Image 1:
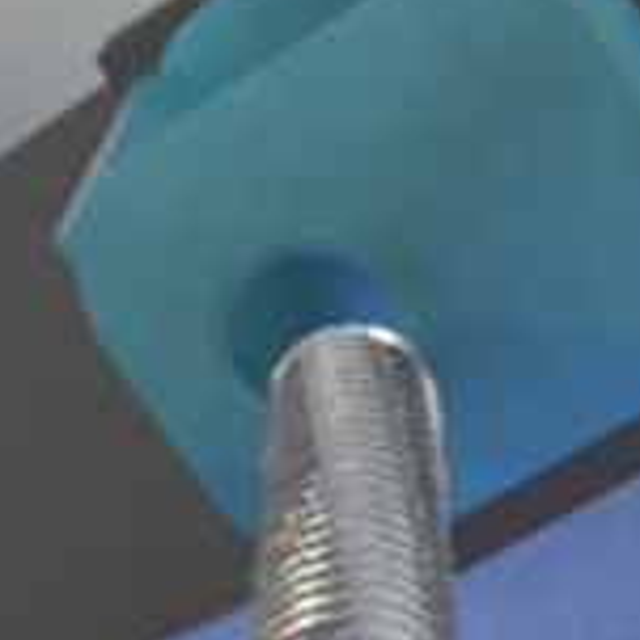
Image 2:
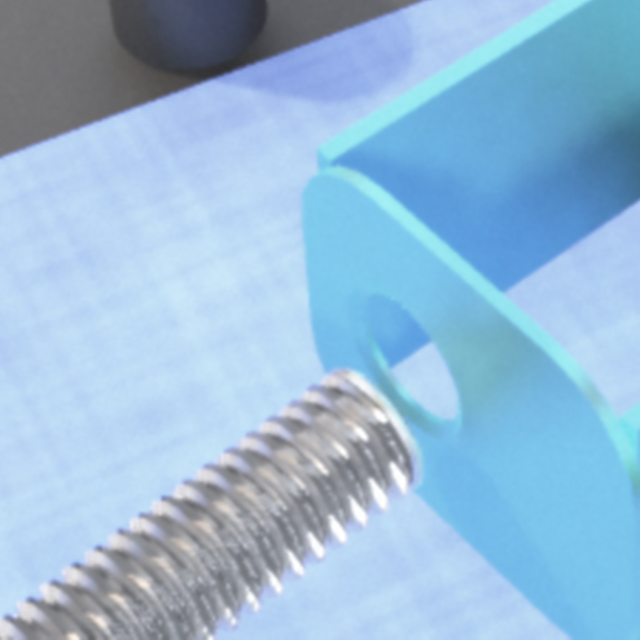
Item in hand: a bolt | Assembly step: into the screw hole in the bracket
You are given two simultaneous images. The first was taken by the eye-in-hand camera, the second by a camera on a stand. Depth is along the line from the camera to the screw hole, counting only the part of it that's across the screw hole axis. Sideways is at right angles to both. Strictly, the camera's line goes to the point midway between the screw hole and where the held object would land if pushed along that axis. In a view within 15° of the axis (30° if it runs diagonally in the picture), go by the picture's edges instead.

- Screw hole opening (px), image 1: (311, 340)
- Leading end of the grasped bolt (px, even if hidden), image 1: (353, 403)
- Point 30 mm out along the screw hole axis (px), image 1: (293, 437)
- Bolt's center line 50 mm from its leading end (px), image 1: (352, 587)
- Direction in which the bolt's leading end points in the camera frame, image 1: [0.00, -0.51, 0.86]
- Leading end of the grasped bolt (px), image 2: (379, 425)
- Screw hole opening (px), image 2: (403, 362)
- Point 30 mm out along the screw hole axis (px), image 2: (222, 484)
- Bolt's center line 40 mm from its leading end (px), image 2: (143, 604)
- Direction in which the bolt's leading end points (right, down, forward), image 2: [0.70, -0.48, 0.52]
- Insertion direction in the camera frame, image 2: [0.73, -0.44, 0.52]
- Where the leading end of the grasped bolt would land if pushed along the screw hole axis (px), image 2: (411, 402)
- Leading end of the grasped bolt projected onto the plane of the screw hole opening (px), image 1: (355, 386)
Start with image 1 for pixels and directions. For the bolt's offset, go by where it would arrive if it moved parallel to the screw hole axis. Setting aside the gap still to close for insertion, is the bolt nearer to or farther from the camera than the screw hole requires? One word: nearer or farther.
farther
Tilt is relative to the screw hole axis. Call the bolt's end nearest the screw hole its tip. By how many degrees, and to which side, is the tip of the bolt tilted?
3° to the left
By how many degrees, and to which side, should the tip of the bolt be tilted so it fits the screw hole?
3° to the right
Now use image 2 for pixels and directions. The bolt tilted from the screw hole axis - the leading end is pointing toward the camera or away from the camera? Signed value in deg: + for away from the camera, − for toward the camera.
0
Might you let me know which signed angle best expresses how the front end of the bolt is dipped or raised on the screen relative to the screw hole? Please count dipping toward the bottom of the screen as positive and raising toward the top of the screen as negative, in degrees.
-3°
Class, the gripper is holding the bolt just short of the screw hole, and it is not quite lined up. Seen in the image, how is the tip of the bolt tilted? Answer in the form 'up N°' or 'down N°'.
up 3°
